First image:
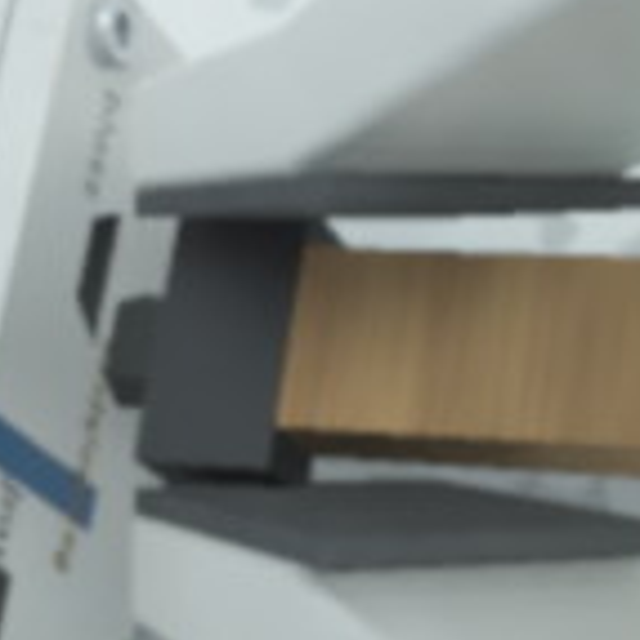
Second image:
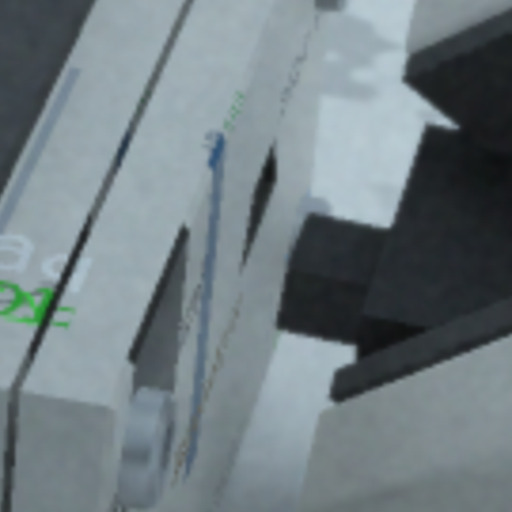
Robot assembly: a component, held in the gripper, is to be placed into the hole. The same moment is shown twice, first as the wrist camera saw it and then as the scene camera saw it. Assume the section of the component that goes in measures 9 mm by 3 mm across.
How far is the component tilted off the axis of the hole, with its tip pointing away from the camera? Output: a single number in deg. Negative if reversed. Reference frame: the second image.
-1
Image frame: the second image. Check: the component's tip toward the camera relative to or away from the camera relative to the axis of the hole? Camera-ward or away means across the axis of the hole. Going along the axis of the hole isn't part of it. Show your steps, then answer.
The second image: tip at [293, 262], hole at [261, 196]
The first image: tip at [116, 343], hole at [96, 267]
Let g be the gap along the axis, d the offset away from the second image's camera, and s the offset downward in the second image
s ≈ 3.2 mm
In the second image it looks 2.3 mm out along the axis: 0.99 g + 0.12 d = 2.3
In the first image it looks 5.6 mm across the axis (down is positive): -0.59 d + 0.8 s = 5.6
Solving: g = 2.9 mm, d = -5.2 mm
Answer: Toward
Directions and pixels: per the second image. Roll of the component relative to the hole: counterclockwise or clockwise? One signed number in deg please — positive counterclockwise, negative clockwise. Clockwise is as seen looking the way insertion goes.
3
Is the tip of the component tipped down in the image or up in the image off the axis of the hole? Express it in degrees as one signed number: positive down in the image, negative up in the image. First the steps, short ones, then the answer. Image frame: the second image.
Tip at [293, 262]
10 mm back along its center line: [473, 300]
If it were straight, that would be at [474, 292]
The difference has a component of 7.8 px down in the image
At about 18.63 px/mm, that's 7.8 / 18.63 = 0.4 mm
Its tail end leans asin(0.4 / 10) = 2° that way, so its tip points up in the image
Answer: -2
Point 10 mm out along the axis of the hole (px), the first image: [216, 268]
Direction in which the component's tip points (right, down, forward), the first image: [-0.93, -0.03, 0.37]
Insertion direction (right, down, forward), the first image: [-0.91, -0.01, 0.41]
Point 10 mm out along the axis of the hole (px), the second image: [438, 226]
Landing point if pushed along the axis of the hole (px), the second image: [240, 253]
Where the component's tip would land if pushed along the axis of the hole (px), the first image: [81, 343]
